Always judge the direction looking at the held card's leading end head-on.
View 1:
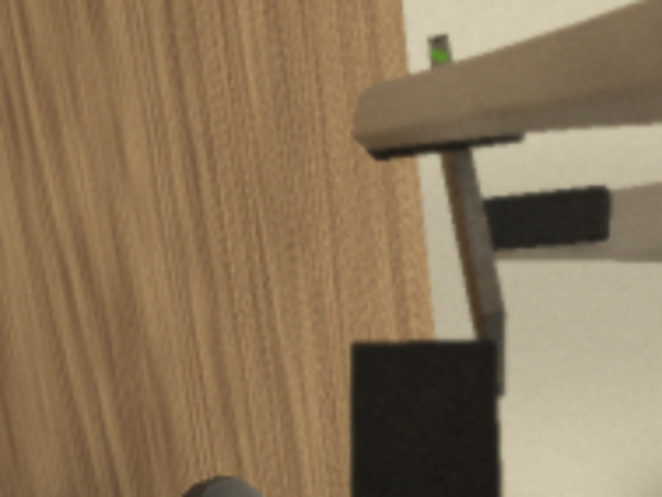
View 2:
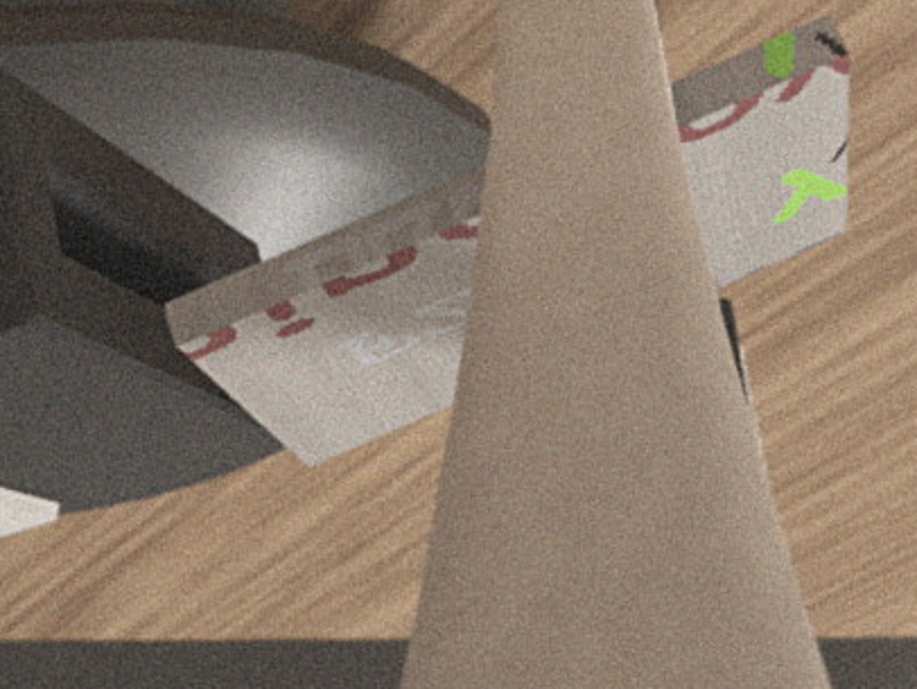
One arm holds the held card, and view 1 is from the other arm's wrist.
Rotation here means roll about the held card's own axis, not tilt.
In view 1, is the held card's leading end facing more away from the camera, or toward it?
toward

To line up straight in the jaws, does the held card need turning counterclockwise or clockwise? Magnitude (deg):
counterclockwise, 23.1°
